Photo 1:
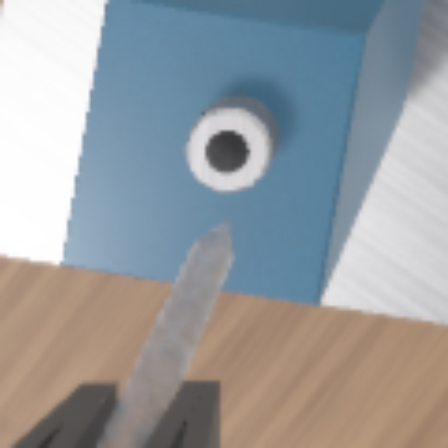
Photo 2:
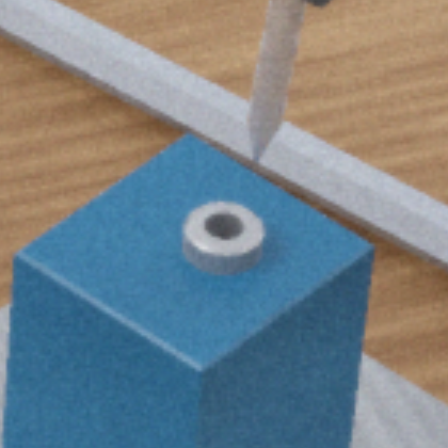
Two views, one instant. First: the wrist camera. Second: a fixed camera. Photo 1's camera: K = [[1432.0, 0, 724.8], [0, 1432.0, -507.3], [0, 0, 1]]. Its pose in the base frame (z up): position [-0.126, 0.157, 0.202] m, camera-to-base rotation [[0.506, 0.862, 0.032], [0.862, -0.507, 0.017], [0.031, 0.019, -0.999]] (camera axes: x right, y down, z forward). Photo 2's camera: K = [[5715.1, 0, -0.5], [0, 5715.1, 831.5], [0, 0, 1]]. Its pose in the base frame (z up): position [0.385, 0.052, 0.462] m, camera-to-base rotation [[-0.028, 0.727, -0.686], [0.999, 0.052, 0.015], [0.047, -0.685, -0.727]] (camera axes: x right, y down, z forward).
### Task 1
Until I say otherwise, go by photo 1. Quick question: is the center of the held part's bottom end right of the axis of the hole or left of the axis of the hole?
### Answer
Right
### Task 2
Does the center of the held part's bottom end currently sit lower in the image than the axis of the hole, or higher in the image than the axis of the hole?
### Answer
Lower
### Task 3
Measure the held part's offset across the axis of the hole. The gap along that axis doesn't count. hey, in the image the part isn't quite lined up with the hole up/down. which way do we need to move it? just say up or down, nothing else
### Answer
up
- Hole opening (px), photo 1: (227, 151)
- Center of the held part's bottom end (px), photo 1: (225, 223)
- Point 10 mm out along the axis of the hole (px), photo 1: (193, 202)
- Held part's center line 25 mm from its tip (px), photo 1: (148, 396)
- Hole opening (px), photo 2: (224, 226)
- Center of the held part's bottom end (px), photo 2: (256, 159)
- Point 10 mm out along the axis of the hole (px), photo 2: (231, 155)
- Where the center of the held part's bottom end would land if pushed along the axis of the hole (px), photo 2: (247, 244)
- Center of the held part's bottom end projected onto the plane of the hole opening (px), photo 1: (262, 162)
